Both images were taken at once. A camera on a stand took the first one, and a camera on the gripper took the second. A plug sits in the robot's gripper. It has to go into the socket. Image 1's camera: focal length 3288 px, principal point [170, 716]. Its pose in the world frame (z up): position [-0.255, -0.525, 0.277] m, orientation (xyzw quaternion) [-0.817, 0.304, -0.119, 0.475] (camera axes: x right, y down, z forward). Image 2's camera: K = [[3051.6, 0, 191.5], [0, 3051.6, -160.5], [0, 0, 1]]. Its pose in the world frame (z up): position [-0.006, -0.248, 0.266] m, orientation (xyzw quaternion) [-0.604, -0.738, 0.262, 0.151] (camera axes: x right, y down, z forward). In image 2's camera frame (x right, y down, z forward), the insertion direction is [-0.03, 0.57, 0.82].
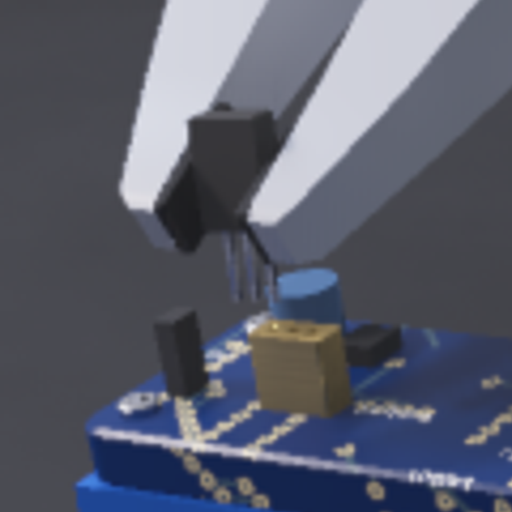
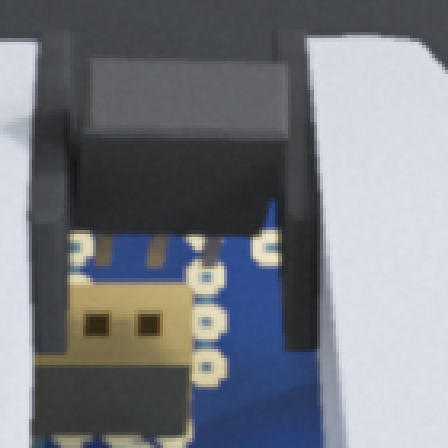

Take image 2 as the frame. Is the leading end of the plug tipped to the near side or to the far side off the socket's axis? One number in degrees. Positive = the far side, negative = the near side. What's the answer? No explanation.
+6
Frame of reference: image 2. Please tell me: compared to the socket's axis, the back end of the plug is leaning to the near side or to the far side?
Near side
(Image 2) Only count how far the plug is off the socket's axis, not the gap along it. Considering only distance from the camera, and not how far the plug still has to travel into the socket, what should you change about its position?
Move it closer to the camera
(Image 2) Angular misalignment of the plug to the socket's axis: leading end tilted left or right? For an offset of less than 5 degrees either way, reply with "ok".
ok
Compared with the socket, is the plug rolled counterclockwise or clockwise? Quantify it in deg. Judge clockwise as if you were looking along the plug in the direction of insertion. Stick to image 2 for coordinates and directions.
0 degrees
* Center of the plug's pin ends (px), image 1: [256, 300]
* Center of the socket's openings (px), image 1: [293, 330]
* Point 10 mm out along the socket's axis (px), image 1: [276, 239]
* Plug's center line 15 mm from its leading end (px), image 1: [235, 156]
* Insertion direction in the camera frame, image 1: [0.19, 0.87, 0.45]
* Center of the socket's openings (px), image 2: [96, 323]
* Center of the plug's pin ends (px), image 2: [155, 259]
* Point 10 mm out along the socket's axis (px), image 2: [96, 227]
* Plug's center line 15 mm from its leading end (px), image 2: [178, 137]
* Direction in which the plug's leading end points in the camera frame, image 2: [-0.08, 0.47, 0.88]
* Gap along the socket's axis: 3.7 mm
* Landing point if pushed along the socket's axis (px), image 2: [153, 294]
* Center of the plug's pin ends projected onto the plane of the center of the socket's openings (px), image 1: [263, 333]
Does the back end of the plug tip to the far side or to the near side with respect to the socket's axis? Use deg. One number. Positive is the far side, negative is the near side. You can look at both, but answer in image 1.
+7
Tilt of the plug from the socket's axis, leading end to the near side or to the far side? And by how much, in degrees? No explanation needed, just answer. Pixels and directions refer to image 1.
Near side, 7 degrees
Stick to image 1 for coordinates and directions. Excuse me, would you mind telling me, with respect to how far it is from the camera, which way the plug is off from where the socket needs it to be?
Too far from the camera
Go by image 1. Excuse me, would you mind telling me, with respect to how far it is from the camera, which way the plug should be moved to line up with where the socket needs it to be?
Nearer the camera
